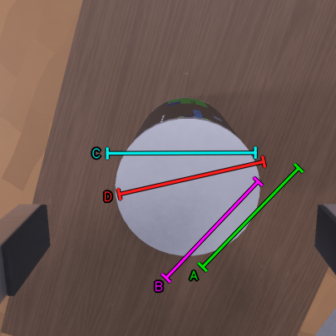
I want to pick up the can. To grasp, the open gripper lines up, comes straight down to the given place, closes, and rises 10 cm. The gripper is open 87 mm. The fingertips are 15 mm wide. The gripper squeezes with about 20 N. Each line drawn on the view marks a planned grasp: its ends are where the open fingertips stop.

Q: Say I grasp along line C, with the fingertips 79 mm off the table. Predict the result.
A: It's held firmly, and lifts cleanly.
